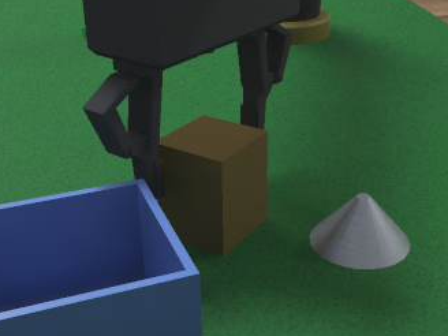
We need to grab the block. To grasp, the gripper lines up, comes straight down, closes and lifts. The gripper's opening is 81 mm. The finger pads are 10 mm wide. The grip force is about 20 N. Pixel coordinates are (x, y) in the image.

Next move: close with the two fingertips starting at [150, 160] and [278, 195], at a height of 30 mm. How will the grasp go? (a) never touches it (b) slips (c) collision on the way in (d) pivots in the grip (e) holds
e
